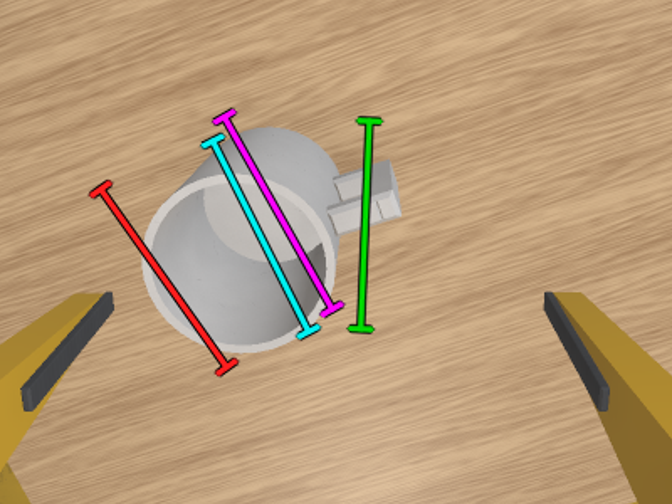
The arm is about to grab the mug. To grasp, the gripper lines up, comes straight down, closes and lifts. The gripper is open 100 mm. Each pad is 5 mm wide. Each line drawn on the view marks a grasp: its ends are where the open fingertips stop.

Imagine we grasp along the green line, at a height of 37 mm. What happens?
It's held firmly, and lifts cleanly.
